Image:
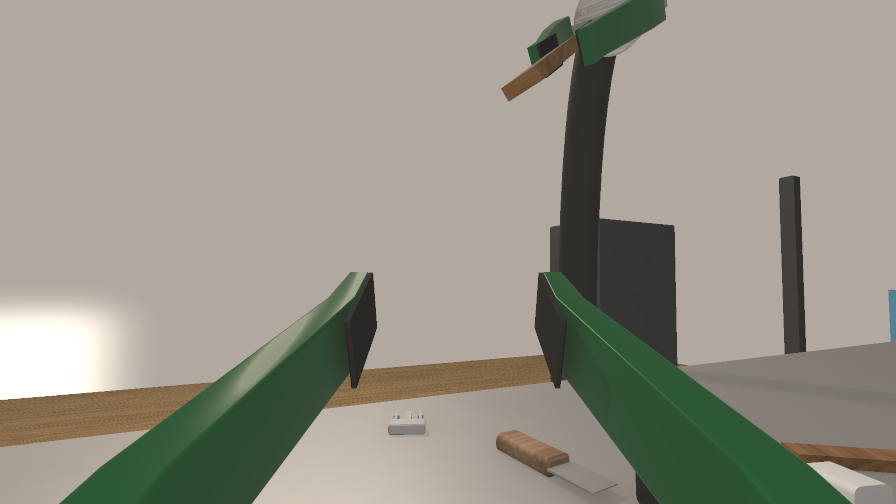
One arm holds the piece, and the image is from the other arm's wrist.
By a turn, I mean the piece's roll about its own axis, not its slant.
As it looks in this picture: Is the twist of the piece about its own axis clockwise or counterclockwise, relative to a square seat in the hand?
counterclockwise
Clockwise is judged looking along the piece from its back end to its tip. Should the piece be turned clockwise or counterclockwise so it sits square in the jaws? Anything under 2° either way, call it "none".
counterclockwise
